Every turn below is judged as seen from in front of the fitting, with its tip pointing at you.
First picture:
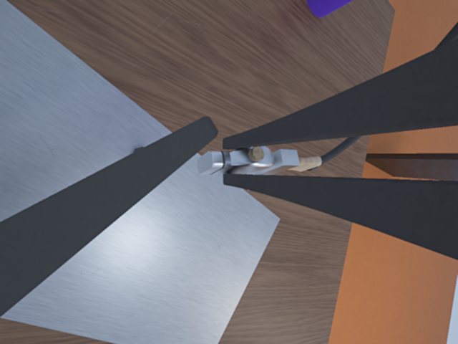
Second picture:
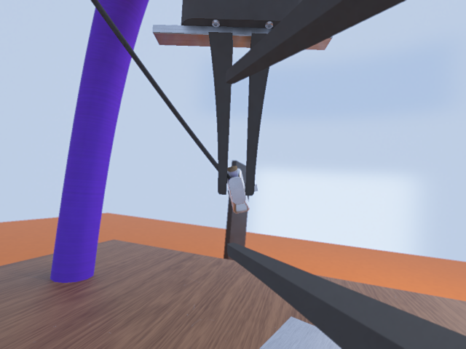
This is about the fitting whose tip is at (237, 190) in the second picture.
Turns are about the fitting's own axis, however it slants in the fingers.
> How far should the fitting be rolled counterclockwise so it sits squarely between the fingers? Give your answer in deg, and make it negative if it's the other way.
-15.2
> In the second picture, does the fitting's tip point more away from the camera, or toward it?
Toward
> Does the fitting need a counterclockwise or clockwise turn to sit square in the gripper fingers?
Clockwise
